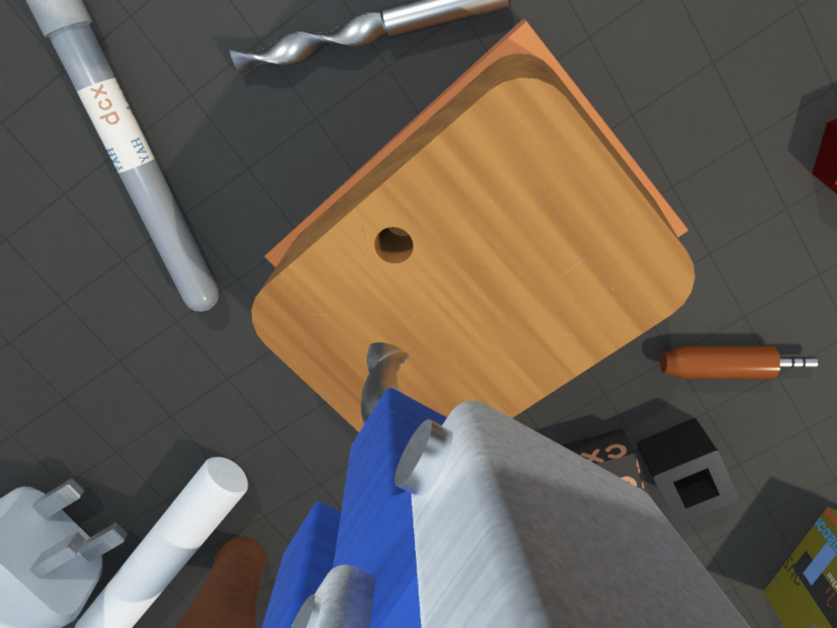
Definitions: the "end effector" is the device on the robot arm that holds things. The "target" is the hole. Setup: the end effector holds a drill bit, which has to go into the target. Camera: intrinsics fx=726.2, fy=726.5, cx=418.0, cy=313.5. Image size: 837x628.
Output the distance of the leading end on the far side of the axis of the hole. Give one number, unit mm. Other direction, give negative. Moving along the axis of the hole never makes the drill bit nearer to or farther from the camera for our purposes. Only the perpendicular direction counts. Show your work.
Leading end at (388, 353), hole at (393, 245)
Gap along the axis ≈ 47.3 mm
Pushed straight in, it lands at (414, 256)
Its miss has a component of 4.3 px further from the camera
Scale that way ≈ 3.79 px/mm
Offset = 4.3 / 3.79 = 1.1 mm
Final answer: 1.1
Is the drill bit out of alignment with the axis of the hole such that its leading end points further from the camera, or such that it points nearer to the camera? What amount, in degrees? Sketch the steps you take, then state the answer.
Leading end at (388, 353)
10 mm back along its center line: (387, 373)
If it were straight, that would be at (381, 381)
The difference has a component of 9.5 px nearer to the camera
At about 4.86 px/mm, that's 9.5 / 4.86 = 2.0 mm
Its back end leans asin(2.0 / 10) = 12° that way, so its leading end points further from the camera
Final answer: Further, 12°
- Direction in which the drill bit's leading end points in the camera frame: [-0.02, -0.30, 0.96]
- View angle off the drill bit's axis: 20°
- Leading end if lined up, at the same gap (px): (362, 339)
